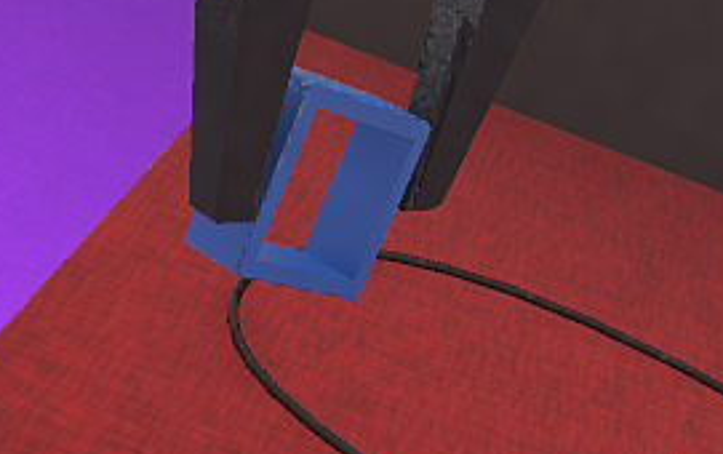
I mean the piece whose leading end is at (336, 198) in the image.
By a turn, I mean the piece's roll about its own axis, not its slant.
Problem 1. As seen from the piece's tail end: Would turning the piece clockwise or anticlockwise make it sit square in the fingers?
clockwise
